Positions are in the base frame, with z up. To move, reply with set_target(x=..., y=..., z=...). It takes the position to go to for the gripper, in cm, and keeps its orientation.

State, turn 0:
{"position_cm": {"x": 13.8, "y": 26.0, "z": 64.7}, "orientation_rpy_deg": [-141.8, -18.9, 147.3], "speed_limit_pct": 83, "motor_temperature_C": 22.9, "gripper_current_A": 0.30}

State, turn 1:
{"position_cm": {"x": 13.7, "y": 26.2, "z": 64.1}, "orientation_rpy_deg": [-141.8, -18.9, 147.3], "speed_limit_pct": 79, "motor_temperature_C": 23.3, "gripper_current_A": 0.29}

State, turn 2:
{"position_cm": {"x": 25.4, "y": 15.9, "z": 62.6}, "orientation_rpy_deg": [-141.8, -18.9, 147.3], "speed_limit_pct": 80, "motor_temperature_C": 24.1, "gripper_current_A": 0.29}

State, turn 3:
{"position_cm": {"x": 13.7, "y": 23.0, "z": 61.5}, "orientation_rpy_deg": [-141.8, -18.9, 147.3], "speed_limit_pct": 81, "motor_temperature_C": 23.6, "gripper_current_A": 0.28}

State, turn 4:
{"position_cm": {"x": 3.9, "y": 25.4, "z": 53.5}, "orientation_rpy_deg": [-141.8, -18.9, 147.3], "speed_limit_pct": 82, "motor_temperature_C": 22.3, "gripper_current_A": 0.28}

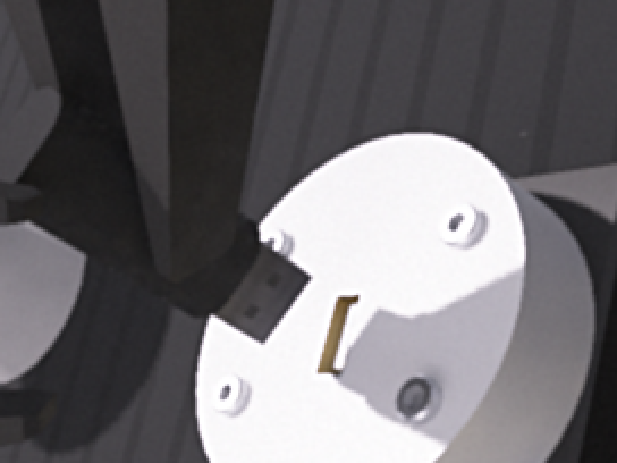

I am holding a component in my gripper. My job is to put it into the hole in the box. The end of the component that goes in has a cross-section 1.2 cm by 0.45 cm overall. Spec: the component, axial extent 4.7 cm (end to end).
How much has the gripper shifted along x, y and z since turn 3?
{"x": -9.8, "y": 2.4, "z": -8.0}
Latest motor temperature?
22.3 C
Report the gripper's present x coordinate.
3.9 cm
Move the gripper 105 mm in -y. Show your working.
Now at {"x": 3.9, "y": 25.4, "z": 53.5}
Move by {"x": 0.0, "y": -10.5, "z": 0.0}
x: 3.9 + 0.0 = 3.9
y: 25.4 - 10.5 = 14.9
z: 53.5 + 0.0 = 53.5
=> set_target(x=3.9, y=14.9, z=53.5)
